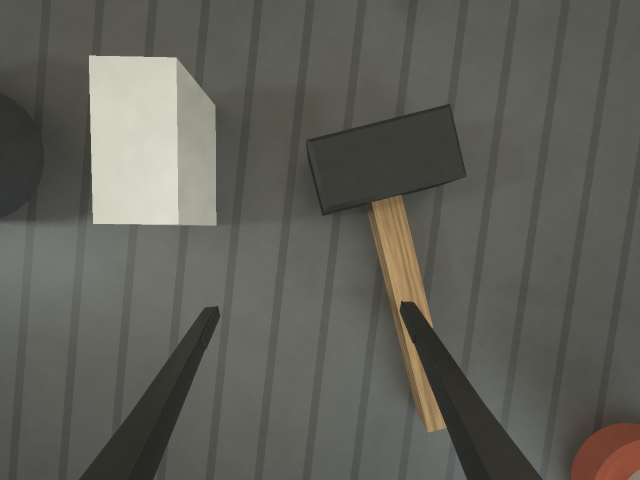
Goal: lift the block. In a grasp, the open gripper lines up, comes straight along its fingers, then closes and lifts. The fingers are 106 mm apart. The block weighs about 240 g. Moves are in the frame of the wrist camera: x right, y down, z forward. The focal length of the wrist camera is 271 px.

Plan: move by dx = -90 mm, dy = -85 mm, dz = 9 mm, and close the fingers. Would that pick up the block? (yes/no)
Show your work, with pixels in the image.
Open fingertips: [79, 168] and [252, 165]
Their height above the table: 44 mm
Way in: clear.
The fingers overlap it by 18 mm from their tips.
Width at the pads: 48 mm
Once gripped, the pads press on it head-on.
Weight: about 240 g
Center of mass: [163, 155]
The pads can hold that.
Answer: yes

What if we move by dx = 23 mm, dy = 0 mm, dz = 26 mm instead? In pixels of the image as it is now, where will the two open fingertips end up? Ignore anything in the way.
[266, 300] and [422, 296]

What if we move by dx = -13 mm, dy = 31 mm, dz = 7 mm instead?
[201, 358] and [375, 353]
